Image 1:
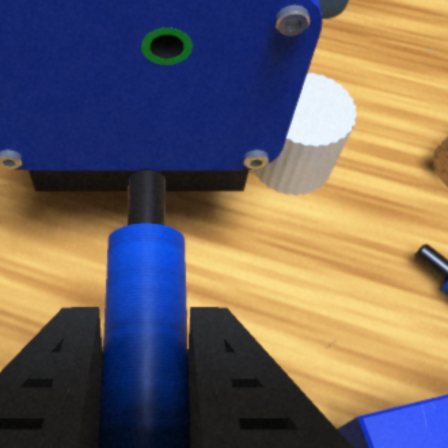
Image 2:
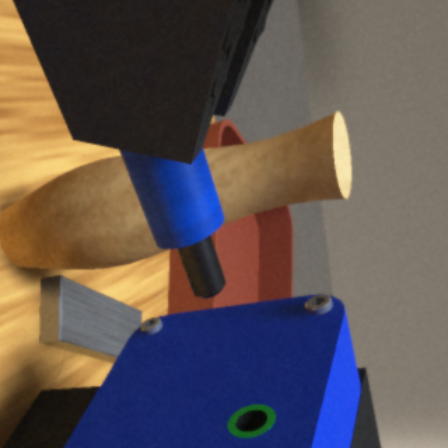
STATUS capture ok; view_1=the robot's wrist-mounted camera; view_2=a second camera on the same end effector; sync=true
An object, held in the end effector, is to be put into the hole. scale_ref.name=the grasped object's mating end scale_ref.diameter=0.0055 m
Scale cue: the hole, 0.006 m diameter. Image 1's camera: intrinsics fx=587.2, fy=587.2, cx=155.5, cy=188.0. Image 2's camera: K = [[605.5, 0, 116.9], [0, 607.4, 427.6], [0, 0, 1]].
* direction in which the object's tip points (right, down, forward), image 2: [0.39, 0.72, 0.58]
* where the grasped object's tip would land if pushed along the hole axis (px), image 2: [252, 408]
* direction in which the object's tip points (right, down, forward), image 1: [0.00, -0.86, 0.51]
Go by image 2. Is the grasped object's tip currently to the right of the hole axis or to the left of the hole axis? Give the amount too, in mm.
right, 0.8 mm
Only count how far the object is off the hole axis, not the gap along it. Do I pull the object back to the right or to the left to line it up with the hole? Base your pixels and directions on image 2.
left
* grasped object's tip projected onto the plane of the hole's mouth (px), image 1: [148, 49]
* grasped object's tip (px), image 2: [210, 291]
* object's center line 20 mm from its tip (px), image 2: [169, 172]
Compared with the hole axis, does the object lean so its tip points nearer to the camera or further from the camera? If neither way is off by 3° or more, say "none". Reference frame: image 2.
none
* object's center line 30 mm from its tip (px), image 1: [145, 378]
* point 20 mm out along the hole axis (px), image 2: [219, 332]
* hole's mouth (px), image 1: [166, 46]
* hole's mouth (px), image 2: [251, 420]
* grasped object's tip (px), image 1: [147, 175]
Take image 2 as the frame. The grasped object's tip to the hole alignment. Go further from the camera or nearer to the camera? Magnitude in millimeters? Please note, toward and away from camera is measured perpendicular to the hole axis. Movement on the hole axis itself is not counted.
nearer, 3.2 mm
